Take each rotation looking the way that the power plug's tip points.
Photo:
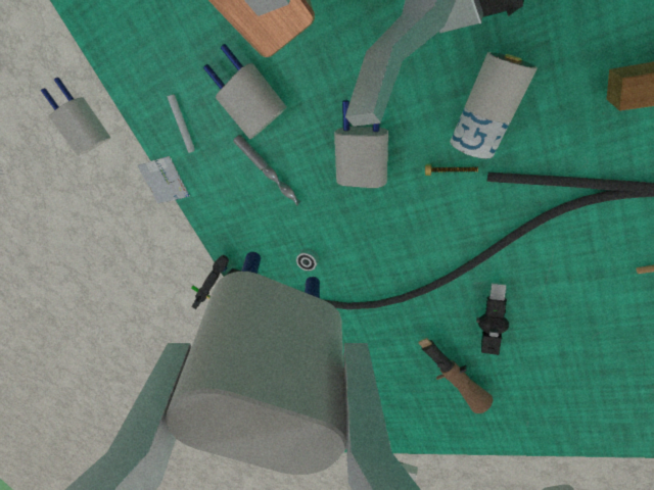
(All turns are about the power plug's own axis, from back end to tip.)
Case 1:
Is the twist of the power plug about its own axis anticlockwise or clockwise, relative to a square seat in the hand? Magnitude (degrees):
28° clockwise
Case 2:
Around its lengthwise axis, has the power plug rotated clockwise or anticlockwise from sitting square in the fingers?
clockwise
